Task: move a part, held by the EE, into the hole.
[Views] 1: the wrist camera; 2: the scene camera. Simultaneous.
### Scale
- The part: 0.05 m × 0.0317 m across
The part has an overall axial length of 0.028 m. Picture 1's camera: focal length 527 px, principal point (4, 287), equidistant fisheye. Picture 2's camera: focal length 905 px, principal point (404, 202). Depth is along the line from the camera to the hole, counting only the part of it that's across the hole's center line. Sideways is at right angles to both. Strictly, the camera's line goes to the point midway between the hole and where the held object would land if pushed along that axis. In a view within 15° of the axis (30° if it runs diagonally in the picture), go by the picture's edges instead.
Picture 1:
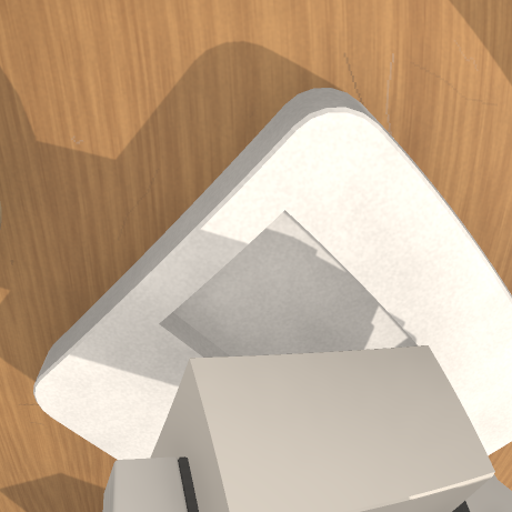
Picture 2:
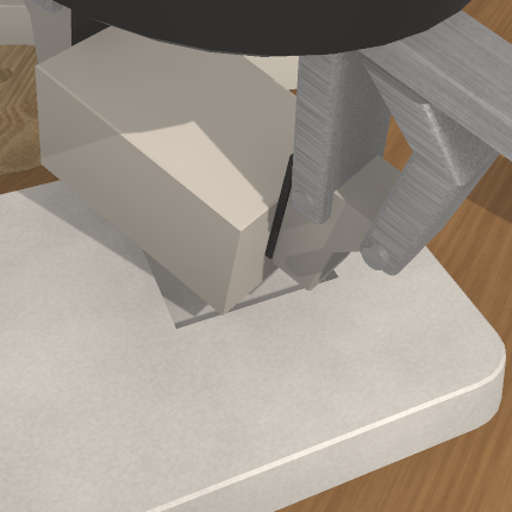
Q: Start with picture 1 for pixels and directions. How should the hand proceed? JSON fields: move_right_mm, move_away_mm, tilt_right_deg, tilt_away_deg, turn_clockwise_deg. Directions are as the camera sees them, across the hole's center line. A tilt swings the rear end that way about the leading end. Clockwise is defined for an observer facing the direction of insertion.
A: {"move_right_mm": 4.6, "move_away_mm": -3.8, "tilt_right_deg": -16, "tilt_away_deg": -12, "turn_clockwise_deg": 29}
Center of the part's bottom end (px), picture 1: (291, 407)
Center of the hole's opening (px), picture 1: (310, 350)
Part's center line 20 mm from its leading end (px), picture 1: (324, 503)
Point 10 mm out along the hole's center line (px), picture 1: (314, 387)
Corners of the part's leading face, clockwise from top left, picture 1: (188, 356), (427, 343), (355, 440), (147, 461)
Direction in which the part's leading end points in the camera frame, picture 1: [0.01, -0.66, 0.75]
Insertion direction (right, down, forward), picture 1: [0.35, -0.58, 0.74]
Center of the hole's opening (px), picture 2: (220, 228)
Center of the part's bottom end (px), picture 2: (187, 196)
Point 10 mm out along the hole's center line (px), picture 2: (214, 191)
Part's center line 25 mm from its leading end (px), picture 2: (197, 115)
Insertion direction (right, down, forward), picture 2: [-0.01, 0.80, 0.60]
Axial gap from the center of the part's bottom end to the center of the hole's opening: 10.9 mm
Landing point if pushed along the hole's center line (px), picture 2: (193, 237)
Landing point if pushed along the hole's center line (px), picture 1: (289, 367)
